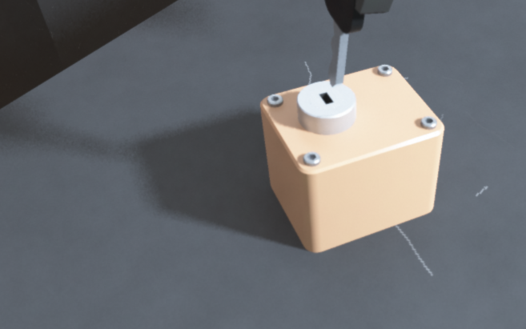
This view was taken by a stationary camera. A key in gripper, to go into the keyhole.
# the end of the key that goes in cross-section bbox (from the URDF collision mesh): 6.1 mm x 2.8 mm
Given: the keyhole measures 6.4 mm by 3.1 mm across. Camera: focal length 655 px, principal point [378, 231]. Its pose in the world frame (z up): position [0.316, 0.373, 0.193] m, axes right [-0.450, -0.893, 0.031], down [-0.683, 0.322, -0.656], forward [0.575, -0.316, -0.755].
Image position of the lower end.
[334, 84]
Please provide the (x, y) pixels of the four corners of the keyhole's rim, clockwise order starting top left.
[318, 94], [326, 92], [334, 102], [325, 104]
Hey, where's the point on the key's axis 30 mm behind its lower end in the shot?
[342, 6]
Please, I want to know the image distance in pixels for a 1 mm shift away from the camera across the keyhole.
1.8
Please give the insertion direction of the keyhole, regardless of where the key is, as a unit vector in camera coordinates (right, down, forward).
[-0.03, 0.66, 0.75]
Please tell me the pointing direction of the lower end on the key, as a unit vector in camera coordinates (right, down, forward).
[-0.13, 0.59, 0.80]
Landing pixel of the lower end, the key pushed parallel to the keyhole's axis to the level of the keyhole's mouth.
[335, 112]
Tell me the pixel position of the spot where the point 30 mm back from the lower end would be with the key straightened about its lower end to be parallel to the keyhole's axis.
[333, 1]
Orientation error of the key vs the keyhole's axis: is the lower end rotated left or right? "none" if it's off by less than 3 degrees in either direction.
left
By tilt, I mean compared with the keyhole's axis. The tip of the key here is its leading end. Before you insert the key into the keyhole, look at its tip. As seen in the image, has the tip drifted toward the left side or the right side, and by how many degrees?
The left side, 5 degrees
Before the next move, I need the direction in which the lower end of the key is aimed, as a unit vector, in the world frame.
[0.12, 0.05, -0.99]
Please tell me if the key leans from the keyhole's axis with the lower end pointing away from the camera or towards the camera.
away
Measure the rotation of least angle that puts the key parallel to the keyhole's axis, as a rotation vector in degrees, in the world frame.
[-3, 7, 0]
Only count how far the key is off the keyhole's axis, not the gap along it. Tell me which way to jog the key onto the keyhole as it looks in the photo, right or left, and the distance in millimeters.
Left, 3 millimeters
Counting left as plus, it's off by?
-3 mm
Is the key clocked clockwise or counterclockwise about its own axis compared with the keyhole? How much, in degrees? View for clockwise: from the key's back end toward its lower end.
0 degrees
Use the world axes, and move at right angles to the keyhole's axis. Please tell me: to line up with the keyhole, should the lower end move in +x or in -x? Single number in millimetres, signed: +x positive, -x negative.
+8
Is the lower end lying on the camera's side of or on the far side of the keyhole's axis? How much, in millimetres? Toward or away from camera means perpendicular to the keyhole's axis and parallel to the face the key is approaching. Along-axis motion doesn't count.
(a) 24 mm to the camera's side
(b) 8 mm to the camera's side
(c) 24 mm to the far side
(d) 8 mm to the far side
b
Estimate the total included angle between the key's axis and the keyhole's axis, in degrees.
7 degrees
